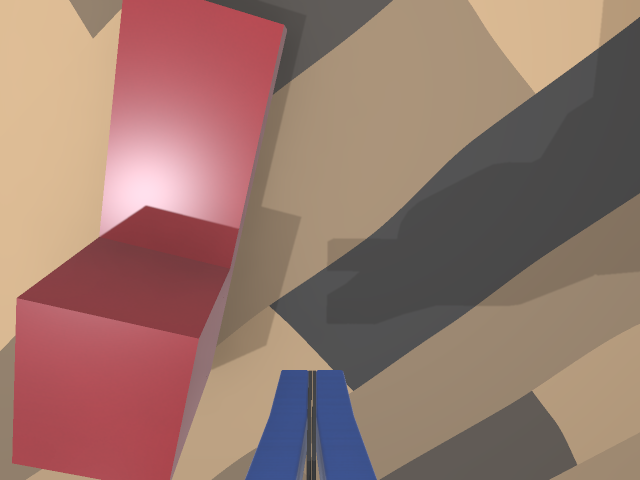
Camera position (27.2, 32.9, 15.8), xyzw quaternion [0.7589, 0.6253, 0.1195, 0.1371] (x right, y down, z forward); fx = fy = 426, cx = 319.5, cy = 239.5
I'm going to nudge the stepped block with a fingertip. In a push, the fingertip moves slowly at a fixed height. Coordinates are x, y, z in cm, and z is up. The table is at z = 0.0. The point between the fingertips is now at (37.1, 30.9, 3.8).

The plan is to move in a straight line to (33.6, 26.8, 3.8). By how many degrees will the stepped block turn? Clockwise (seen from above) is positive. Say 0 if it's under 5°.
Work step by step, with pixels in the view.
The push goes from (312, 386) to (168, 324).
In the view, it goes mostly left.
The center of mass is at (152, 290). Projected to the push's height, it's at (137, 311).
The push's line passes through the center of mass.
Pushing left, through the center of mass, slides it with almost no turn.
Answer: 0

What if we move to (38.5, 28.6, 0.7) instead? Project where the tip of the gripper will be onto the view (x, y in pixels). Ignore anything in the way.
(267, 373)

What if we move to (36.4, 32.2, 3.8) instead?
(346, 365)

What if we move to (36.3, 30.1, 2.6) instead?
(287, 352)
